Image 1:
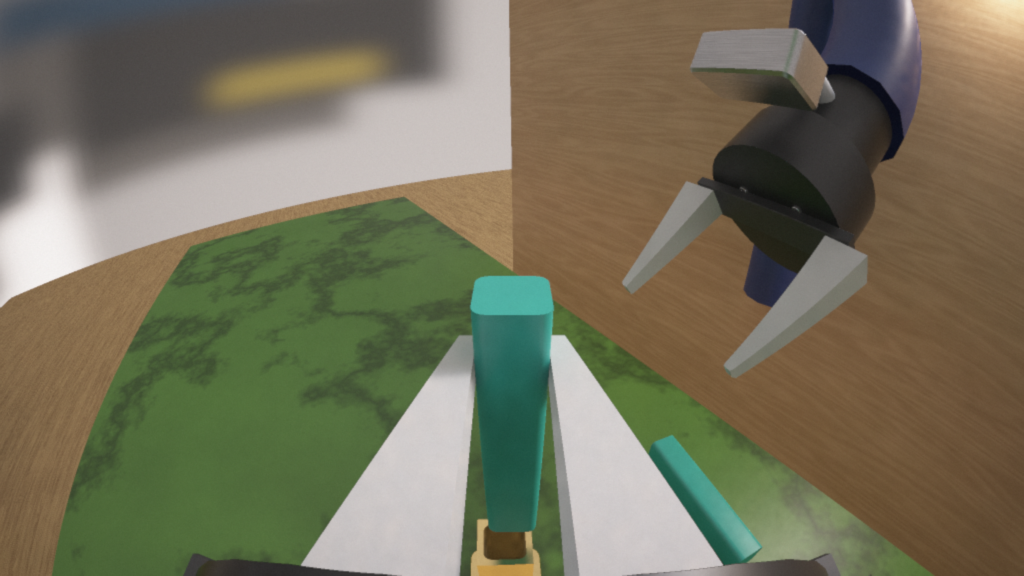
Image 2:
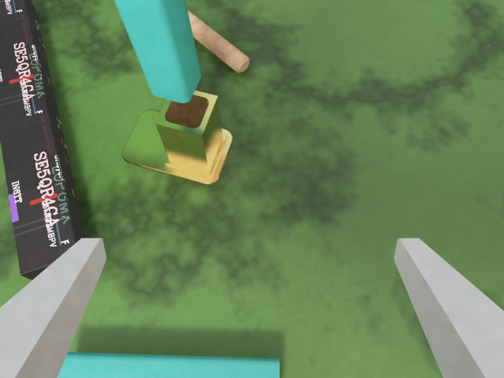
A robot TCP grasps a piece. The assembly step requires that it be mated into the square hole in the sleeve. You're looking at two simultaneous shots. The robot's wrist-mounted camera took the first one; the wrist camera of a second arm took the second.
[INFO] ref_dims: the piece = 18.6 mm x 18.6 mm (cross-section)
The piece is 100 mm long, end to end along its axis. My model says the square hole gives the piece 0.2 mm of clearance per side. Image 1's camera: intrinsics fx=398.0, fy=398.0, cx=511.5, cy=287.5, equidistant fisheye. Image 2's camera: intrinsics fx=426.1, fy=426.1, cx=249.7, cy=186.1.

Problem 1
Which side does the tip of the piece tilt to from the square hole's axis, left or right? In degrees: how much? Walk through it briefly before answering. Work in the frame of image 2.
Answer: Tip at (176, 82)
30 mm back along its center line: (161, 33)
If it were straight, that would be at (163, 33)
The difference has a component of 2.5 px left
At about 2.68 px/mm, that's 2.5 / 2.68 = 0.9 mm
Its upper end leans asin(0.9 / 30) = 2° that way, so its tip points right
=> right, 2°
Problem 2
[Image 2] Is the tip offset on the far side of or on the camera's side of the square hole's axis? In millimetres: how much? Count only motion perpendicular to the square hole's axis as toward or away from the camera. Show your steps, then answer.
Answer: Image 2: tip at (176, 82), square hole at (187, 109)
Image 1: tip at (511, 512), square hole at (504, 541)
Let g be the gap along the axis, d the offset away from image 2's camera, and s the offset to the right in image 2
s ≈ -1.7 mm
In image 2 it looks 12.3 mm out along the axis: 0.57 g + 0.82 d + 0.01 s = 12.3
In image 1 it looks 12.0 mm out along the axis: 0.45 g - 0.44 d + 0.77 s = 12.0
Solving: g = 26.4 mm, d = -3.3 mm
=> camera's side, 3.3 mm
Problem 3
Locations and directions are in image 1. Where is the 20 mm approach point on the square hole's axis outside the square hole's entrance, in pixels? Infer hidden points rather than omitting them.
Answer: (503, 520)
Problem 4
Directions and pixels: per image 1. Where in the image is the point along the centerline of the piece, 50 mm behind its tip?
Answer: (511, 434)
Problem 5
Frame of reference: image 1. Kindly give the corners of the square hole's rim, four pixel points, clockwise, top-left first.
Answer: (483, 524), (524, 523), (526, 558), (483, 559)
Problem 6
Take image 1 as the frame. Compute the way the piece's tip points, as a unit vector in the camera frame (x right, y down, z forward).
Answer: [0.00, 0.88, 0.48]
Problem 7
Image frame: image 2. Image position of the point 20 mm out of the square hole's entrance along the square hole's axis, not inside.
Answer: (181, 84)
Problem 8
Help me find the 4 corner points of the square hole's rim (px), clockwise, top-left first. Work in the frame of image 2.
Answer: (176, 90), (210, 99), (198, 129), (162, 120)
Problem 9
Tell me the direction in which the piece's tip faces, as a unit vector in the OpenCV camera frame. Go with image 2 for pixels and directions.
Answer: [0.03, 0.39, 0.92]
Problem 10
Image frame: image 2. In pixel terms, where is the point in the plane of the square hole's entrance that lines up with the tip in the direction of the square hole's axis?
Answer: (185, 115)
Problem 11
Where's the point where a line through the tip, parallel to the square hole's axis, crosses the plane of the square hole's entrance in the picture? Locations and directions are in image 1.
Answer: (512, 540)
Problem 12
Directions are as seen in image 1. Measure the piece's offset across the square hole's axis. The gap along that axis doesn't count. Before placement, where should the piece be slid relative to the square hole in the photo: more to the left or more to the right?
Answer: It should be slid more to the left.
